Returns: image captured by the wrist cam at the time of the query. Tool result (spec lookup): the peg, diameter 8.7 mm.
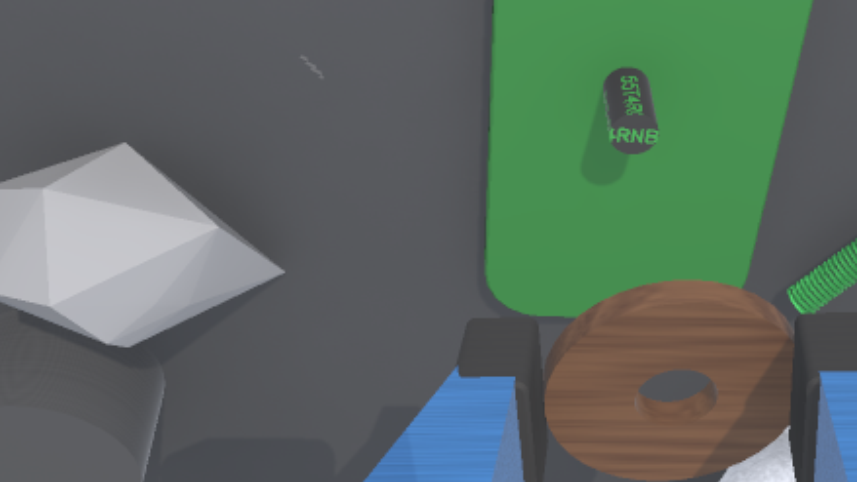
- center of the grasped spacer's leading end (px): (672, 374)
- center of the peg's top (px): (634, 134)
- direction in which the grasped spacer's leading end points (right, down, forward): [-0.12, -0.71, 0.70]
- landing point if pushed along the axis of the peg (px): (626, 95)

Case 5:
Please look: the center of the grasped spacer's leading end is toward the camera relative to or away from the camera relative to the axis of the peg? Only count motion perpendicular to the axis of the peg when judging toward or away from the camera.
toward

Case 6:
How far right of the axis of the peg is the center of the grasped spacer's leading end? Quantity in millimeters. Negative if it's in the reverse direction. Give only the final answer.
0

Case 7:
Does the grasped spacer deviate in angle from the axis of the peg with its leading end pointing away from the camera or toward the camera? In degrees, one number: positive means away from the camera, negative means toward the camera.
0
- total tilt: 0 degrees
